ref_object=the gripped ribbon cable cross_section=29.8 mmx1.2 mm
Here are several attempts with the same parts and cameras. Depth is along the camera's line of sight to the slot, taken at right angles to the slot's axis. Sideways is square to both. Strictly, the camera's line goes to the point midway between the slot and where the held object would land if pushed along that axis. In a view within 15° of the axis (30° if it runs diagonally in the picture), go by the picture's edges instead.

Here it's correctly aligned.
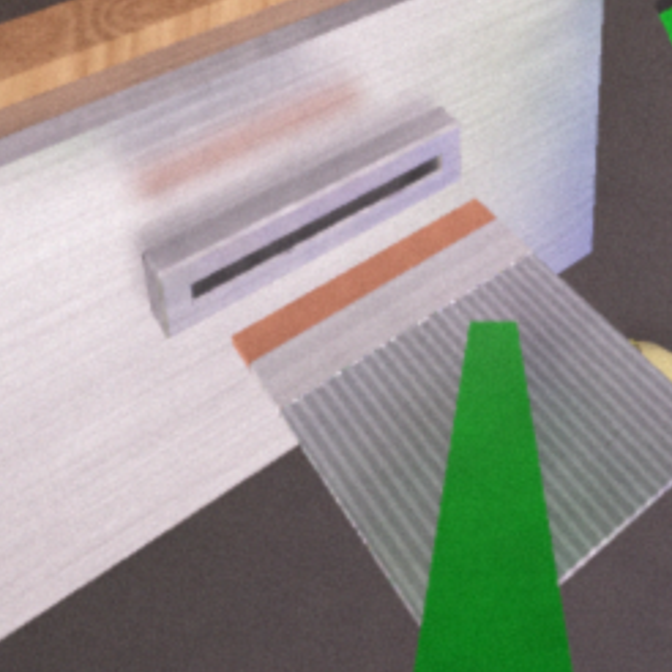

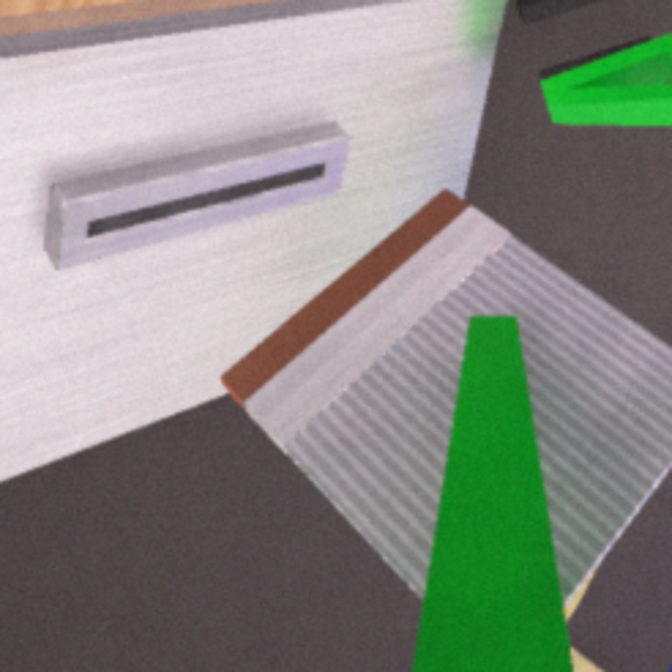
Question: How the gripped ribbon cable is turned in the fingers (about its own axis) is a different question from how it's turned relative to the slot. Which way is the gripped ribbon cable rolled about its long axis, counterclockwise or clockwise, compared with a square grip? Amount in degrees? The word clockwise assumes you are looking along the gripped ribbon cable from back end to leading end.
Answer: 6° counterclockwise
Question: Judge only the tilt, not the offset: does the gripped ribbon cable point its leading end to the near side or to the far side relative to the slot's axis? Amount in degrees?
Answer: 3° to the near side
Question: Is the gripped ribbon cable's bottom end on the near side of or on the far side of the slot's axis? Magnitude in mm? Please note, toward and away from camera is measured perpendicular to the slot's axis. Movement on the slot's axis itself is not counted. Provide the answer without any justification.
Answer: 5.2 mm to the near side
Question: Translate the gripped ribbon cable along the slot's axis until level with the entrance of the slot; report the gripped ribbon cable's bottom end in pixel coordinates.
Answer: (231, 144)

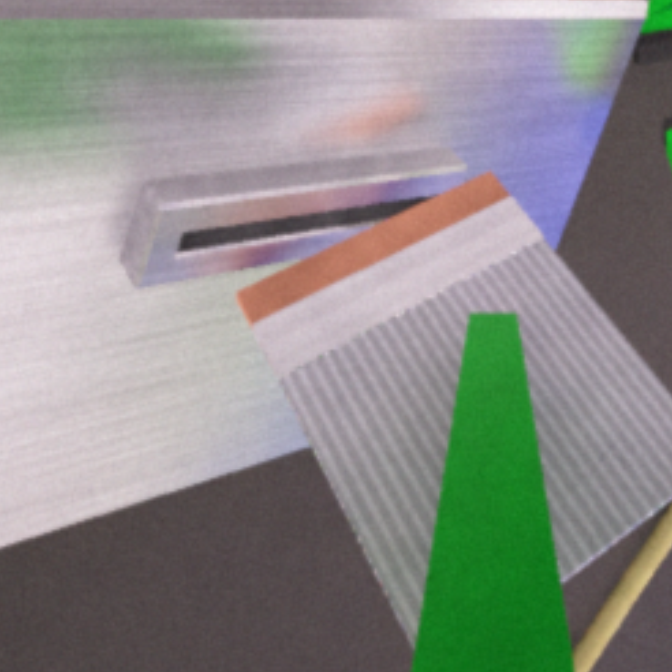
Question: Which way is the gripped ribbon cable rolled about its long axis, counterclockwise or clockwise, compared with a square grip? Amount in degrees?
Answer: 0°
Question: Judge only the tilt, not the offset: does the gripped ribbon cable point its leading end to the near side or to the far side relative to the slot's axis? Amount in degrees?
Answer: 5° to the near side
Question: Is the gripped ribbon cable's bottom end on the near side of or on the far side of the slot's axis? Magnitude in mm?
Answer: 4.3 mm to the far side
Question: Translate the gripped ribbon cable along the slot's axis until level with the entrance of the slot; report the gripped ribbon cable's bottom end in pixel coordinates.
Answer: (362, 219)

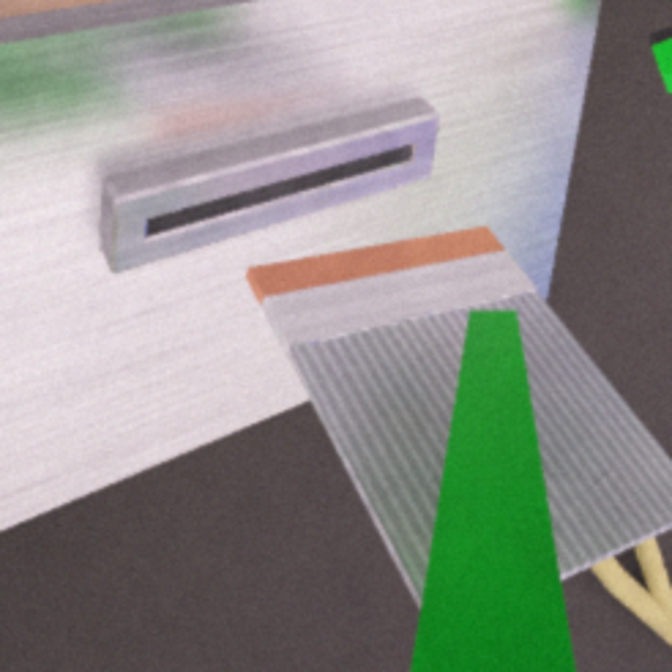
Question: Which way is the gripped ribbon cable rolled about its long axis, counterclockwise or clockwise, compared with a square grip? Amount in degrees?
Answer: 20° clockwise
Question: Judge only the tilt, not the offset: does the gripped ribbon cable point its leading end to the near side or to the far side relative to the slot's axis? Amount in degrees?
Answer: 4° to the near side
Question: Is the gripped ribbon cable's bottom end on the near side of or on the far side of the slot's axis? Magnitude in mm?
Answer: 6.6 mm to the far side
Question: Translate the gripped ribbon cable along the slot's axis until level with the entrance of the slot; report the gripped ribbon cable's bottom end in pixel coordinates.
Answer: (339, 203)

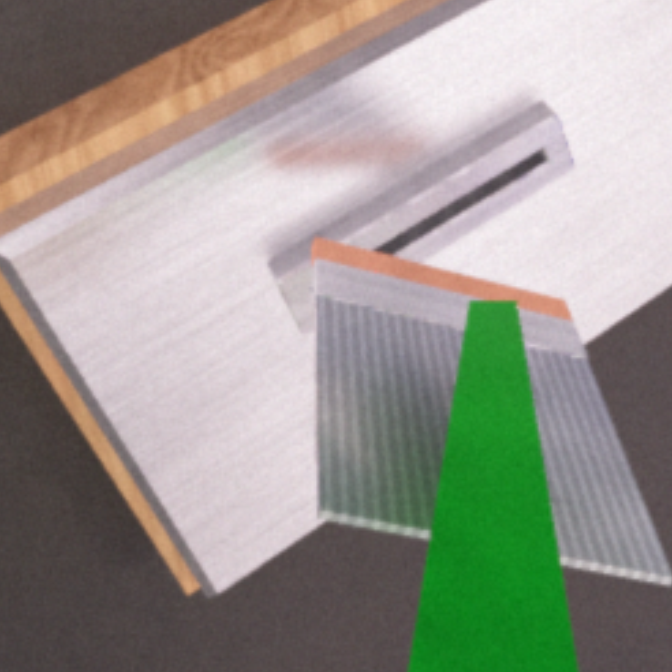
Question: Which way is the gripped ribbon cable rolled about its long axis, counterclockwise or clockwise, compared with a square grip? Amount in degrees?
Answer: 23° clockwise
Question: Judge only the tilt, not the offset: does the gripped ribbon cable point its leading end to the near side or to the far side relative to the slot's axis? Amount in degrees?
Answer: 12° to the far side
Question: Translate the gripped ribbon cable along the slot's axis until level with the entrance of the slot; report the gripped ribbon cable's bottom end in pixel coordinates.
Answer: (417, 233)

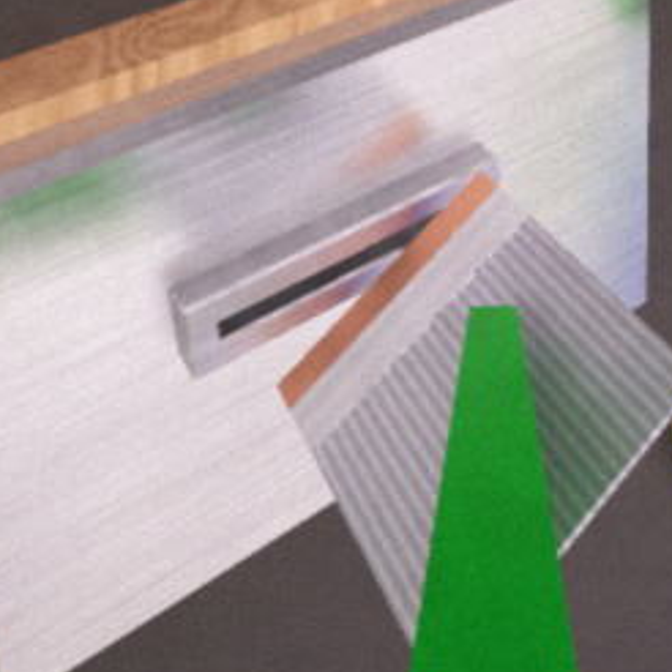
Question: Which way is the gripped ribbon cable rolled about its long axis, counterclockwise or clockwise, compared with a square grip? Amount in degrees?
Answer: 30° counterclockwise
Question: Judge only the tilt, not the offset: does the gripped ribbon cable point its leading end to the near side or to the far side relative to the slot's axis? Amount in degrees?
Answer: 7° to the far side
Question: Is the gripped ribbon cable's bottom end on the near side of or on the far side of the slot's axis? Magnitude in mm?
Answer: 3.1 mm to the far side
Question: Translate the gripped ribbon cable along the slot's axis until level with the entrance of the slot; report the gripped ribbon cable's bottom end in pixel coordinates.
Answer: (379, 269)

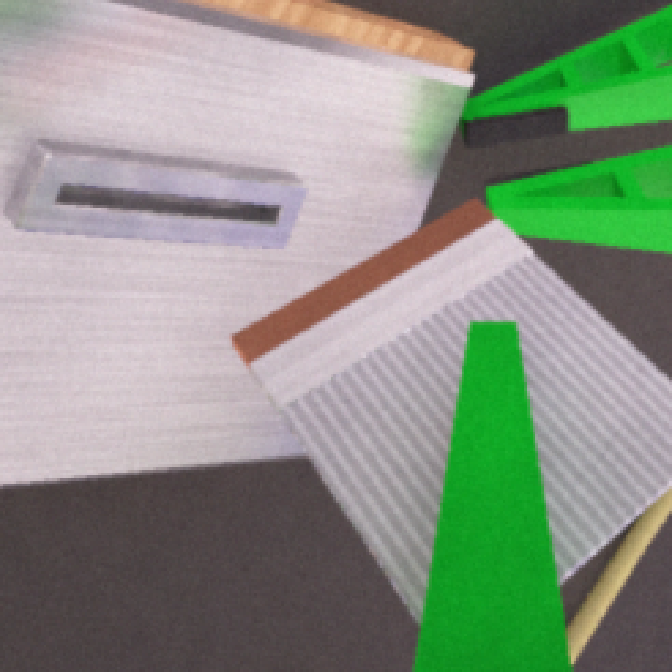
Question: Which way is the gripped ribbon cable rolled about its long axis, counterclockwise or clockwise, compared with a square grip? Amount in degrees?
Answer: 0°
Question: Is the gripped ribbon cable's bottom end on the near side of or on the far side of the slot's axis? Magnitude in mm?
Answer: 1.0 mm to the far side
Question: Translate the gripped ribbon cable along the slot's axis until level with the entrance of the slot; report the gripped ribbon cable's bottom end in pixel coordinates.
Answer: (231, 155)
